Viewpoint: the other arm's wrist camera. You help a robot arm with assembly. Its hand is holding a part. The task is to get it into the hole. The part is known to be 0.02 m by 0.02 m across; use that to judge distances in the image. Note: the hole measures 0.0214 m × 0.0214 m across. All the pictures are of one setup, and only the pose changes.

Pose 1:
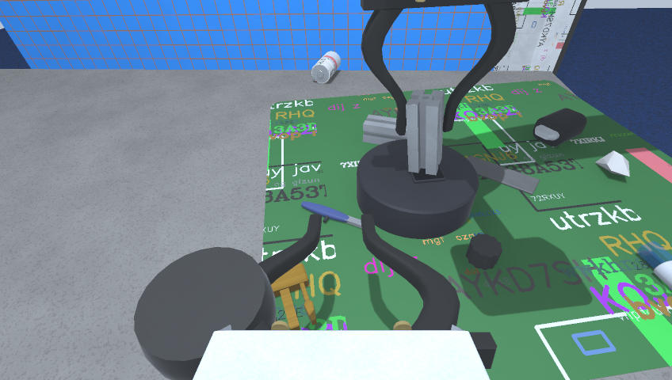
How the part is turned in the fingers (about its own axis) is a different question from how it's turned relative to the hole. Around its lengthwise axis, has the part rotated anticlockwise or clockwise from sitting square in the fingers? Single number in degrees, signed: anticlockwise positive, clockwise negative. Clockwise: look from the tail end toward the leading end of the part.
-30

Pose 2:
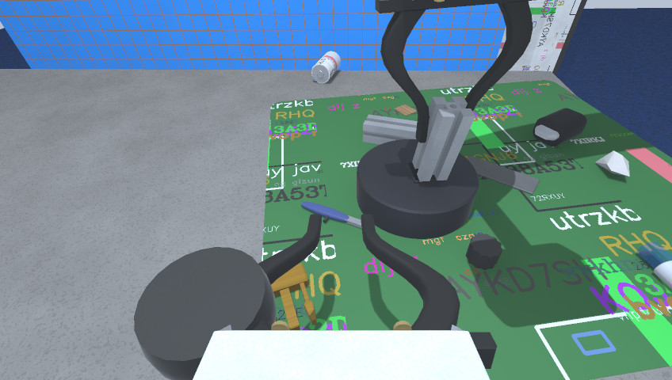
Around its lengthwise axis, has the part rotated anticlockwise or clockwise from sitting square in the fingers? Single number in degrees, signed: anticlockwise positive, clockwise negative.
0
